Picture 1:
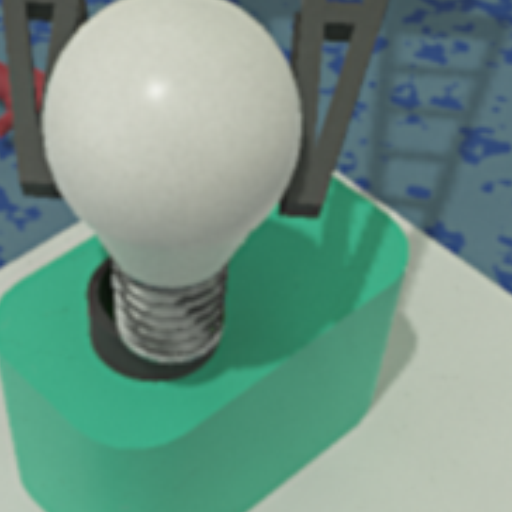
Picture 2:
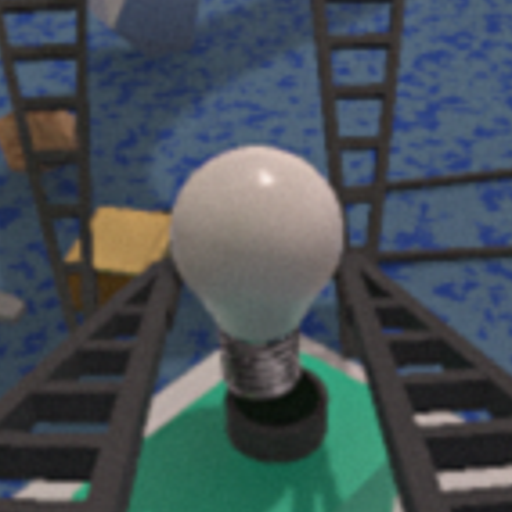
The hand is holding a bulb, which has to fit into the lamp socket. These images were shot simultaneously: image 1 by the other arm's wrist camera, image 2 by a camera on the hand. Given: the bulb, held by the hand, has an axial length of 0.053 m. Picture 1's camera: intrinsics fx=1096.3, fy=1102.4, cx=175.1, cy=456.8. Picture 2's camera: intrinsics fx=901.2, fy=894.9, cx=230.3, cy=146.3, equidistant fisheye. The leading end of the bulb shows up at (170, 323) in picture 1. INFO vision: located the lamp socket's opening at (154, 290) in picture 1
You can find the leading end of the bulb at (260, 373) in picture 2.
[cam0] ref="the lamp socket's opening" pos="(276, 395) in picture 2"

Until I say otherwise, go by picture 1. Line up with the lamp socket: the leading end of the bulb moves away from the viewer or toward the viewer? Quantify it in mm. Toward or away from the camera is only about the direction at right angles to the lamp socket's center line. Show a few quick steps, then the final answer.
Picture 1: lower end at (170, 323), lamp socket at (154, 290)
Picture 2: lower end at (260, 373), lamp socket at (276, 395)
Let g be the gap along the axis, d the offset away from picture 1's camera, and s the offset to the right in picture 1
s ≈ 2.5 mm
In picture 1 it looks -5.0 mm out along the axis: 0.68 g + 0.73 d - 0.01 s = -5.0
In picture 2 it looks 4.8 mm out along the axis: 0.7 g - 0.71 d - 0.09 s = 4.8
Solving: g = 0.1 mm, d = -6.9 mm
=> 6.9 mm away
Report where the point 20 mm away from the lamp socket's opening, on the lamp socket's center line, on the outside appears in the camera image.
(153, 193)
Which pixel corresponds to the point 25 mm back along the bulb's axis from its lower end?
(171, 199)
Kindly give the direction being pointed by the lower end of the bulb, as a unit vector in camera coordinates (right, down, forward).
[-0.01, 0.57, 0.82]
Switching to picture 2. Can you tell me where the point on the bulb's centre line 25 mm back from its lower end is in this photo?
(258, 282)
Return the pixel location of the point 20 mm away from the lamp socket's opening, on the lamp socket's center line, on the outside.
(275, 323)
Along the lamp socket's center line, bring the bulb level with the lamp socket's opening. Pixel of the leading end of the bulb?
(260, 373)
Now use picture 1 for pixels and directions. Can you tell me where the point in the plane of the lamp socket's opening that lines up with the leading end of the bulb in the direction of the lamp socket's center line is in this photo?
(170, 324)
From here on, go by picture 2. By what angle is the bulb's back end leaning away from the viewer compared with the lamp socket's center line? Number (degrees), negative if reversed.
0
